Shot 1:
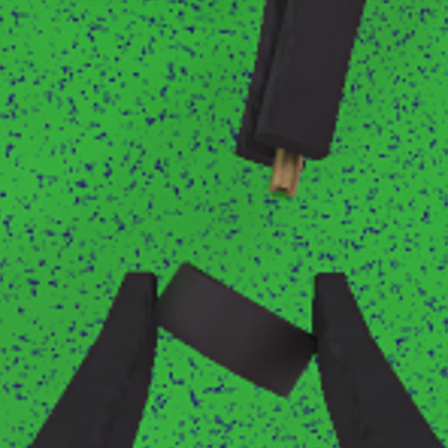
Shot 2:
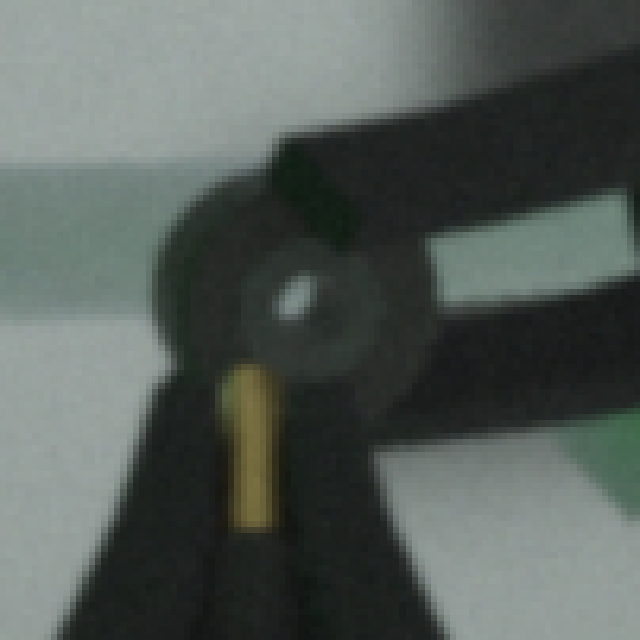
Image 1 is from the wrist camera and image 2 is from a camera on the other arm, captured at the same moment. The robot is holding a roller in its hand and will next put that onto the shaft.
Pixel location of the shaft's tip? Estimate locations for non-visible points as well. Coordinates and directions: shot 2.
x=254, y=388
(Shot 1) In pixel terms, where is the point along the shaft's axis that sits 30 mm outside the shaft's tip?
x=250, y=326
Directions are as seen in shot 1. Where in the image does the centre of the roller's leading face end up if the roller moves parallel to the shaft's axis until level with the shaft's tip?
x=280, y=183
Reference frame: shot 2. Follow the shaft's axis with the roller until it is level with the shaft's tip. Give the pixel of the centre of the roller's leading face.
x=320, y=414
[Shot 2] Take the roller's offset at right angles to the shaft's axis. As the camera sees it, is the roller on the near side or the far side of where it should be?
the far side
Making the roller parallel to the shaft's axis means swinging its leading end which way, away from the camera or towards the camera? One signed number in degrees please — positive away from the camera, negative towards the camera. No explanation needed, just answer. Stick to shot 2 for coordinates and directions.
14
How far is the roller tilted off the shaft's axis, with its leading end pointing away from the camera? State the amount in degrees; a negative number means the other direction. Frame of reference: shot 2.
-14
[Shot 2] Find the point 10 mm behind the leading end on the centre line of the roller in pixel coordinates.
x=287, y=296
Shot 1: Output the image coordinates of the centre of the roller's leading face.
x=253, y=300
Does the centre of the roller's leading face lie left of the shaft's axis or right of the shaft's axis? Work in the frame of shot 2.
Right
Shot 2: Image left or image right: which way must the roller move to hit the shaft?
Image left
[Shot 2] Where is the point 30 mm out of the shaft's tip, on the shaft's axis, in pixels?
x=255, y=272
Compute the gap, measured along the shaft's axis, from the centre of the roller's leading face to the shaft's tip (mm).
25.9
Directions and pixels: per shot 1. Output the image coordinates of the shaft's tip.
x=280, y=195
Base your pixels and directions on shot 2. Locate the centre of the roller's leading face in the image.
x=313, y=310
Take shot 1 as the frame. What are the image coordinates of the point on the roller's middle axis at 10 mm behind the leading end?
x=226, y=342
